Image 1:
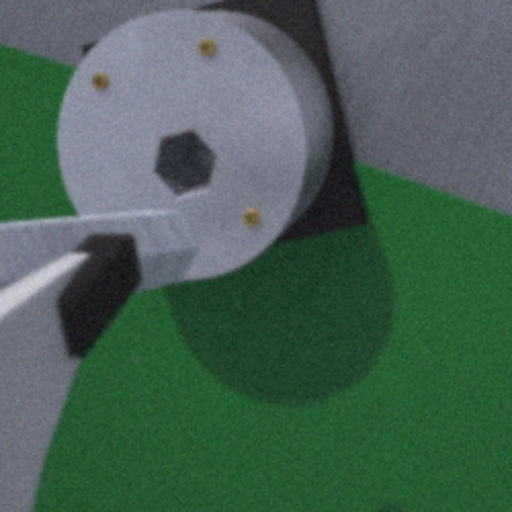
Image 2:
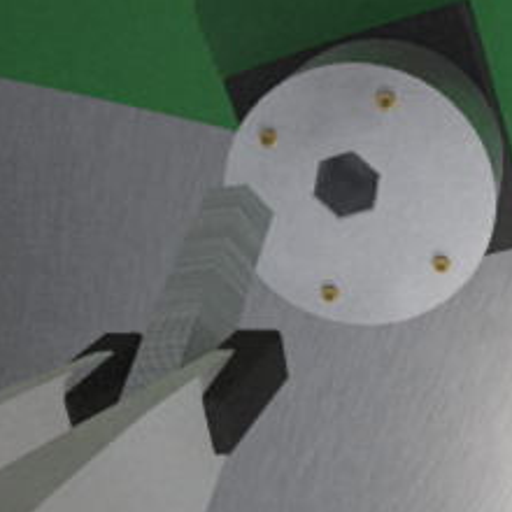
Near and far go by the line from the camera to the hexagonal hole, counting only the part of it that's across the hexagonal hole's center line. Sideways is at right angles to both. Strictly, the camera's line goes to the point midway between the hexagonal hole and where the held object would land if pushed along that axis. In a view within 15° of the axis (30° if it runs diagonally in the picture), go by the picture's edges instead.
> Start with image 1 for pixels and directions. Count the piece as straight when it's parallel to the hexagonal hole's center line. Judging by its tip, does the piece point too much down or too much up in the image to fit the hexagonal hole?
down
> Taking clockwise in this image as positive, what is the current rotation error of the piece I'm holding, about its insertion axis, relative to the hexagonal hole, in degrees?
+13°
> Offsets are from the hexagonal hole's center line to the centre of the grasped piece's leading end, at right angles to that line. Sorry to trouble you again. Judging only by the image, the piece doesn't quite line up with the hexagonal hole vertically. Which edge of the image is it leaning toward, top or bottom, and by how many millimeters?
Bottom, 14.1 mm
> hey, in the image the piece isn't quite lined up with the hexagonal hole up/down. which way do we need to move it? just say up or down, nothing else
up
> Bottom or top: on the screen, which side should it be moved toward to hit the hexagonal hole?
top
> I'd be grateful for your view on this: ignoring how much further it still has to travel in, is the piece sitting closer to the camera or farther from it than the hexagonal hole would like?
closer
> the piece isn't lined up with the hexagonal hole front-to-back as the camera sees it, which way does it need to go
back, away from the camera
